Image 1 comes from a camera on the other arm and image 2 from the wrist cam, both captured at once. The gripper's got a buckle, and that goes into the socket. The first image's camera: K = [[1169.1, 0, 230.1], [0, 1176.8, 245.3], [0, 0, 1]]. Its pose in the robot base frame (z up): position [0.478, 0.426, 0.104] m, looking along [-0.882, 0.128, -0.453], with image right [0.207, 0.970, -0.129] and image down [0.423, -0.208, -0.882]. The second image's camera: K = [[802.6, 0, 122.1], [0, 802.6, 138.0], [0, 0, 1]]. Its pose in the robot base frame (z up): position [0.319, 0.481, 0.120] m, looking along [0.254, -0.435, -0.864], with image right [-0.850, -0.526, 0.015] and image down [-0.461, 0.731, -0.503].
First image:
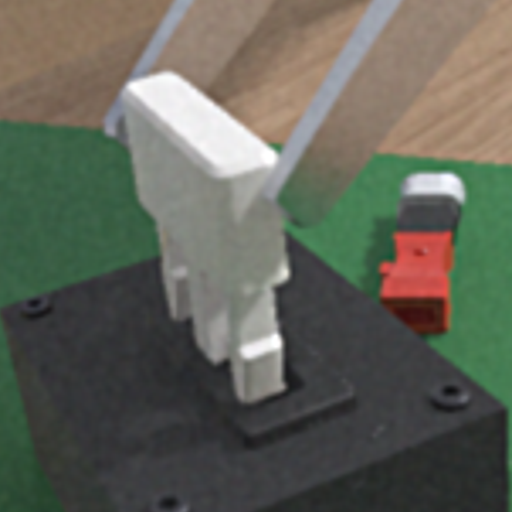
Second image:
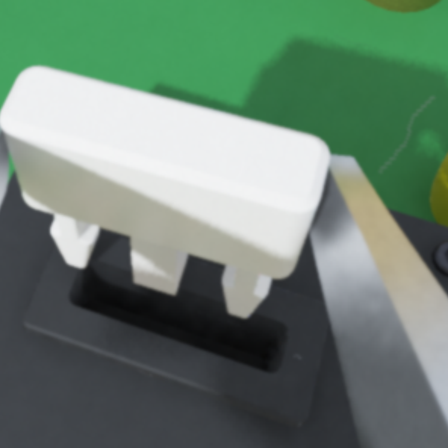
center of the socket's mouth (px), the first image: (240, 346)
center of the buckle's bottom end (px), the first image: (223, 348)
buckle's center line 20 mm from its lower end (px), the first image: (207, 229)
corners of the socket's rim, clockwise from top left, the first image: (179, 311), (221, 297), (310, 386), (262, 404)
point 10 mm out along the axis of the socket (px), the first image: (231, 288)
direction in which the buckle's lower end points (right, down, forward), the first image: [0.11, 0.86, 0.51]
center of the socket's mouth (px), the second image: (177, 313)
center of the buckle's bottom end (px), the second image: (161, 270)
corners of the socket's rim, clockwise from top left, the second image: (83, 255), (291, 325), (278, 376), (65, 302)
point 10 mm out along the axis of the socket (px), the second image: (183, 289)
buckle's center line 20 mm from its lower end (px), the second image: (160, 206)
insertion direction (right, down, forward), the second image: [-0.01, 0.50, 0.86]
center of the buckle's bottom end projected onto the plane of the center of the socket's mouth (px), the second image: (159, 278)
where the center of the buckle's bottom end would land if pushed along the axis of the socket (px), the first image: (226, 367)
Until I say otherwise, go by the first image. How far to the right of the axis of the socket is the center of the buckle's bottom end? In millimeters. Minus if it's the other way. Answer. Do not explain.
-2
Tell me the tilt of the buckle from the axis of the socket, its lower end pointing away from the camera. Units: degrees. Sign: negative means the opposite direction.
3
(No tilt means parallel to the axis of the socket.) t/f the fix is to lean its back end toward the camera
false
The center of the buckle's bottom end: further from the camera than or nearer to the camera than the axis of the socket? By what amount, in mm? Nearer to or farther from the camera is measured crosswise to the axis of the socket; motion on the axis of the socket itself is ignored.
5 mm nearer
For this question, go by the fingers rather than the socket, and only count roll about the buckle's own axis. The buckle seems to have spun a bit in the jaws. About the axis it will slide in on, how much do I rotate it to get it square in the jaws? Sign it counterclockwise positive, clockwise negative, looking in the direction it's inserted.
13°
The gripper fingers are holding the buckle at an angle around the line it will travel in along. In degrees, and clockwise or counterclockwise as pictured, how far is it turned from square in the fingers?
13 degrees, clockwise
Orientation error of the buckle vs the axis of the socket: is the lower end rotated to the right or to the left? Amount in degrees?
1 degree left
